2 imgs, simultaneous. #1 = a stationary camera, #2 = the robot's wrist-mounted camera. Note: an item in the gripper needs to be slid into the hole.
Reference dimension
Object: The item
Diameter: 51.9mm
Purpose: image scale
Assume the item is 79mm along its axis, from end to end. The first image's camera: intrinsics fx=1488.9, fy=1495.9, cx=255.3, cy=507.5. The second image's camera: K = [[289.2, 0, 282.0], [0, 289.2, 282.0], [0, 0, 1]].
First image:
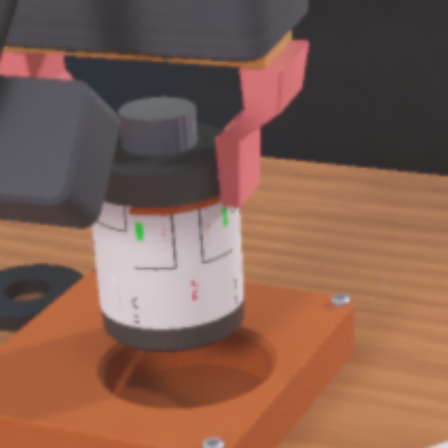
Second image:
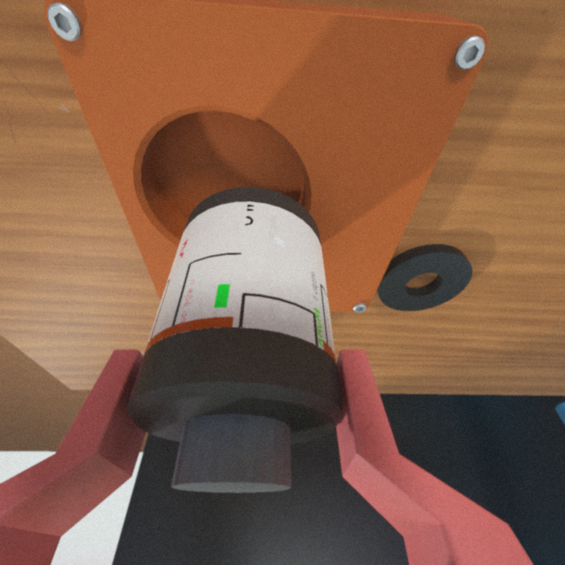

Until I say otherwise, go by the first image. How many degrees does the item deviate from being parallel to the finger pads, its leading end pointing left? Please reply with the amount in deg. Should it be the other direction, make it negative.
-0.2
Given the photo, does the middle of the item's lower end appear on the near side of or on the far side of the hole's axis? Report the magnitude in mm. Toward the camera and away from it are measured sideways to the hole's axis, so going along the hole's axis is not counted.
Far side, 16.5 mm
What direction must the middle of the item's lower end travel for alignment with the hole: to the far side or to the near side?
Near side
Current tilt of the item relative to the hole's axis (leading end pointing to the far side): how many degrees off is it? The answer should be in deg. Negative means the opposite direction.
-2.1
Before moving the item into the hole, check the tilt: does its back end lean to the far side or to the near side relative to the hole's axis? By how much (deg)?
Far side, 2.1°
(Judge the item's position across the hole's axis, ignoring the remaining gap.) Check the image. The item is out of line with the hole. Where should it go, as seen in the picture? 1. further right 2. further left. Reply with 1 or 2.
1
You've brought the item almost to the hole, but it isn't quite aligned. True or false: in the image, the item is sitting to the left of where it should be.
True
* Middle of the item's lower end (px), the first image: [174, 323]
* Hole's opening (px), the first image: [187, 362]
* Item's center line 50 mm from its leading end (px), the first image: [163, 191]
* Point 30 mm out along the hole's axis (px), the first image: [179, 286]
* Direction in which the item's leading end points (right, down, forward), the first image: [0.05, 0.85, 0.53]
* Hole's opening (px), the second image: [225, 202]
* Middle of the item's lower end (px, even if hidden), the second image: [253, 242]
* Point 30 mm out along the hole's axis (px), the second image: [212, 256]
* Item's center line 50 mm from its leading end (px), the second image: [243, 362]
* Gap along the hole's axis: 7.7 mm
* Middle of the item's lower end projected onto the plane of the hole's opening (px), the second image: [255, 230]
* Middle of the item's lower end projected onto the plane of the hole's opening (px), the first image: [176, 342]
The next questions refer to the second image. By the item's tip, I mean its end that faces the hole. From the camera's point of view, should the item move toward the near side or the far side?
Toward the near side.
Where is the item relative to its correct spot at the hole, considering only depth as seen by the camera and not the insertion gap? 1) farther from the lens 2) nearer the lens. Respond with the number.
1
